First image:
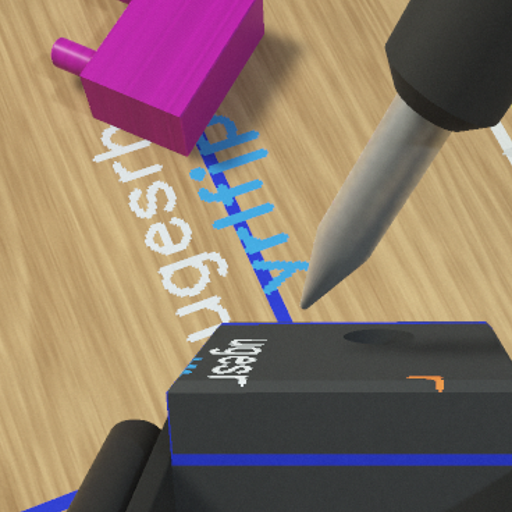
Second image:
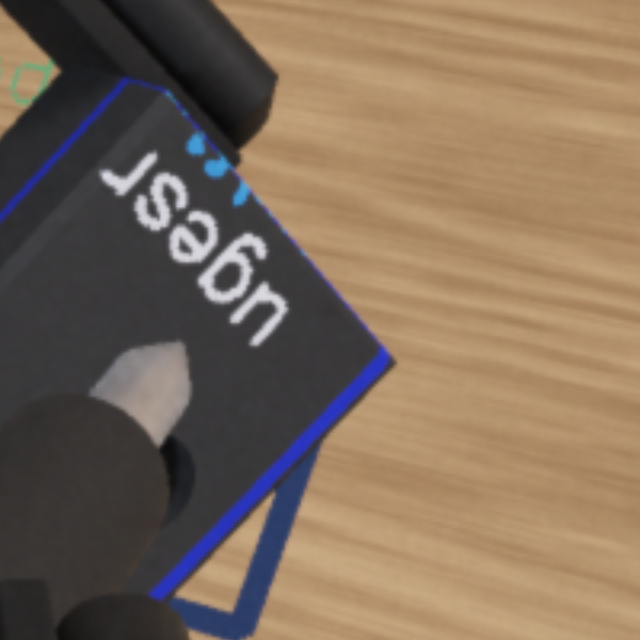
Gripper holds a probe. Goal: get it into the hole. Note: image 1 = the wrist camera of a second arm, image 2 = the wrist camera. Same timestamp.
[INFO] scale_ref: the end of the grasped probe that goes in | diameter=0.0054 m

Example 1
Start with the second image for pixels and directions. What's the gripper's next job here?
Tilt the probe's rear end 38° right and 6° up in the image, pivoting on its tip. Move the probe 10.7 mm down in the image. Then guide it straight in.
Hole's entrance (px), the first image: (379, 336)
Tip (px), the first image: (303, 306)
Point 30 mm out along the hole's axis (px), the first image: (379, 18)
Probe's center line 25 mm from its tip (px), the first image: (448, 75)
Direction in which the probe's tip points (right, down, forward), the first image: [-0.49, 0.60, 0.63]
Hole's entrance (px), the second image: (145, 483)
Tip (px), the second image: (178, 347)
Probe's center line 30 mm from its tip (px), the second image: (46, 522)
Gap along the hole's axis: 4.6 mm
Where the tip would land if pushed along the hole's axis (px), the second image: (150, 331)
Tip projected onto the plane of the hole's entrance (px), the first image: (304, 353)
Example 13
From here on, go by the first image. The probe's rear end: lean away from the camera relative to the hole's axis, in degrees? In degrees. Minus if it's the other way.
-26
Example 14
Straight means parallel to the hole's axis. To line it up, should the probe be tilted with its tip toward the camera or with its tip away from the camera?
Tilt it 26° with its tip toward the camera.
